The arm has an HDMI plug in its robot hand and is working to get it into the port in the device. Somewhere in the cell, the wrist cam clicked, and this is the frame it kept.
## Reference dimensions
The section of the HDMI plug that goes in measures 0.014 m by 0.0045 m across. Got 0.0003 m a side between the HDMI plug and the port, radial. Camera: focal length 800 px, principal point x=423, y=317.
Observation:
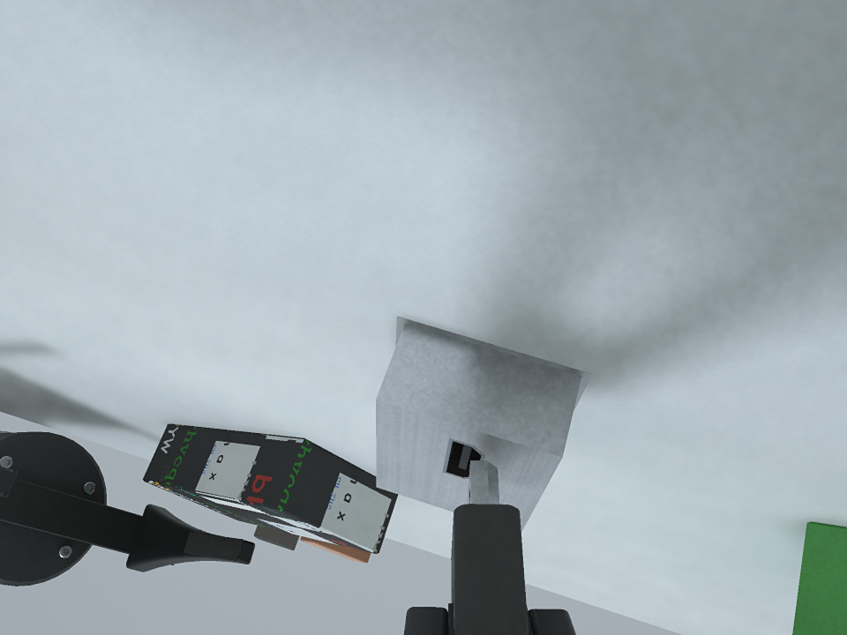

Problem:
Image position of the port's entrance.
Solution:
x=463, y=461
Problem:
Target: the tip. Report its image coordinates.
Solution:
x=482, y=482
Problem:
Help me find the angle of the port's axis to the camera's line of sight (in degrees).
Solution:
68.7°
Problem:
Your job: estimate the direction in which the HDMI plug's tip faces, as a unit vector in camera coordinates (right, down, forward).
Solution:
[0.02, -0.73, 0.68]
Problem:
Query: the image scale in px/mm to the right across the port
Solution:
5.9
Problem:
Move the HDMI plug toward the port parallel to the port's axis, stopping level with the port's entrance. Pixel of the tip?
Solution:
x=486, y=465
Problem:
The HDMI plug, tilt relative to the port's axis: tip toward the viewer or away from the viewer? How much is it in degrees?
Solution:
away, 12.7°
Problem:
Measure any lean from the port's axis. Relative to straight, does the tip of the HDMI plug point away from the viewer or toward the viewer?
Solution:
away
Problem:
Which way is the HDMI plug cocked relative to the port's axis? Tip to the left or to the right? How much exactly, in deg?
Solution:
left, 15.4°
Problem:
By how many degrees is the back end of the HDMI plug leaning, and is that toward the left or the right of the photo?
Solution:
15.4°, toward the right.
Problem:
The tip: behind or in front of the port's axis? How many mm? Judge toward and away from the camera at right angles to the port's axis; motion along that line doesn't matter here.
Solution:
in front, 1.3 mm
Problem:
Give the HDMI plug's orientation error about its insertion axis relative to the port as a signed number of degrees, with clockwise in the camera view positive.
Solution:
-4.7°
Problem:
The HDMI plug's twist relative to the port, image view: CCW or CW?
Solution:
CCW
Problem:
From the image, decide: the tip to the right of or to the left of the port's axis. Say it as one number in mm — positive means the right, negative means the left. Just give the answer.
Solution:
3.9
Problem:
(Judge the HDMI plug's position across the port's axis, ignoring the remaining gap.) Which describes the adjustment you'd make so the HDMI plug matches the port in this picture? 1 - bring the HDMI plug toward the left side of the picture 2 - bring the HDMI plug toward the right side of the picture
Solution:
1
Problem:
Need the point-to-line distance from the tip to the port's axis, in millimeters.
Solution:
4.1 mm
